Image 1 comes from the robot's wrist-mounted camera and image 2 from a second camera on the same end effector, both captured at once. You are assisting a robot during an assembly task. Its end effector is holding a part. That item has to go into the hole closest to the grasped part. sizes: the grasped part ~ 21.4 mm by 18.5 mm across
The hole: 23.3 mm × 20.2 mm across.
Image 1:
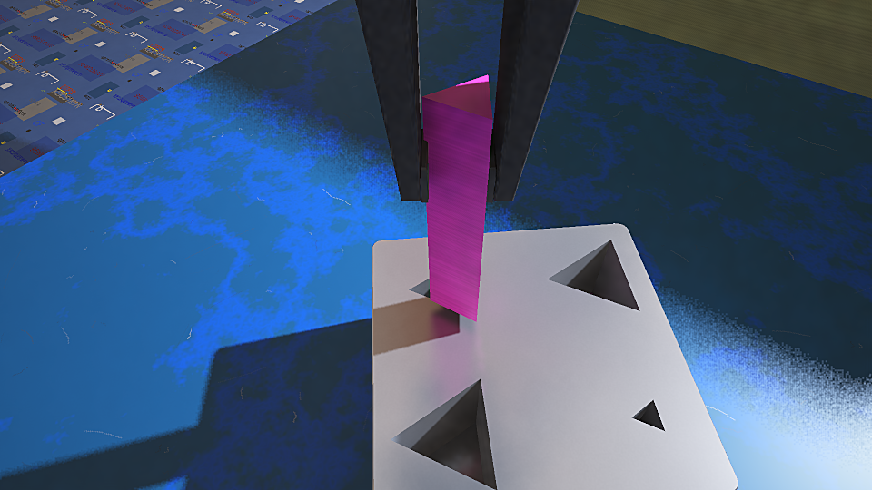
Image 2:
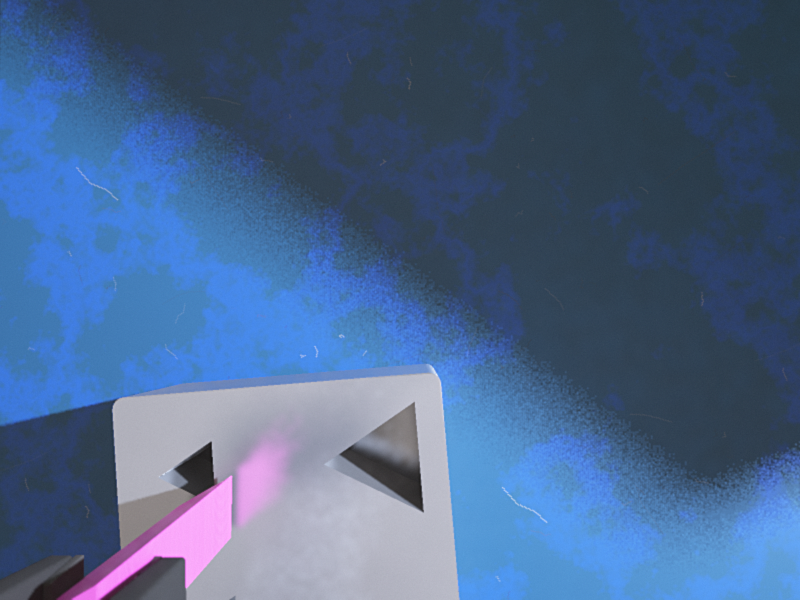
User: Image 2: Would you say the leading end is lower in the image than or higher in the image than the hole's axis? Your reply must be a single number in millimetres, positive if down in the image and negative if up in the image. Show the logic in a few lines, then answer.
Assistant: Leading end at (213, 506), hole at (195, 474)
Gap along the axis ≈ 4.7 mm
Pushed straight in, it lands at (217, 502)
Its miss has a component of 27.7 px down in the image
Scale that way ≈ 2.81 px/mm
Offset = 27.7 / 2.81 = 9.9 mm
Answer: 9.9
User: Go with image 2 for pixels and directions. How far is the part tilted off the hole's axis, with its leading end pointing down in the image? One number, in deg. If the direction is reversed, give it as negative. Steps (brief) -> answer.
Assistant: Leading end at (213, 506)
50 mm back along its center line: (156, 557)
If it were straight, that would be at (156, 557)
The difference has a component of 0.0 px down in the image
At about 3.72 px/mm, that's 0.0 / 3.72 = 0.0 mm
Its rear end leans asin(0.0 / 50) = 0° that way
Answer: 0
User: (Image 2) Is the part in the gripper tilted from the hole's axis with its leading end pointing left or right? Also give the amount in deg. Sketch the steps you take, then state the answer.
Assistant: Leading end at (213, 506)
50 mm back along its center line: (156, 557)
If it were straight, that would be at (156, 557)
The difference has a component of 0.0 px left
At about 3.63 px/mm, that's 0.0 / 3.63 = 0.0 mm
Its rear end leans asin(0.0 / 50) = 0° that way
Answer: 0 degrees
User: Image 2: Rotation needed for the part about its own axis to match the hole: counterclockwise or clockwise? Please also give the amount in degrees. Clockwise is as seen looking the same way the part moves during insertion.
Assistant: counterclockwise, 5 degrees
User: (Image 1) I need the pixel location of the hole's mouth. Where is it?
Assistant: (439, 287)
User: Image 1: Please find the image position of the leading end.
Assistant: (460, 299)
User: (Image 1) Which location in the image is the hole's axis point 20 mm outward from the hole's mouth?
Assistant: (439, 257)
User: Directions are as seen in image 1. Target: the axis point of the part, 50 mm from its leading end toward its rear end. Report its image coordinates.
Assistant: (463, 214)
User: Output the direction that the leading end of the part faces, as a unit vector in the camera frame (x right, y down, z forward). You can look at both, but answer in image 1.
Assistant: [0.01, 0.66, 0.75]
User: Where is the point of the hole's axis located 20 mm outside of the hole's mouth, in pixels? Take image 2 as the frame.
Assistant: (174, 488)
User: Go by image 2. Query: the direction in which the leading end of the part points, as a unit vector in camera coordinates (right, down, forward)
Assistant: [0.02, 0.05, 1.00]
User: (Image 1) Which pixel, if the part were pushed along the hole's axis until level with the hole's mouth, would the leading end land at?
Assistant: (460, 306)
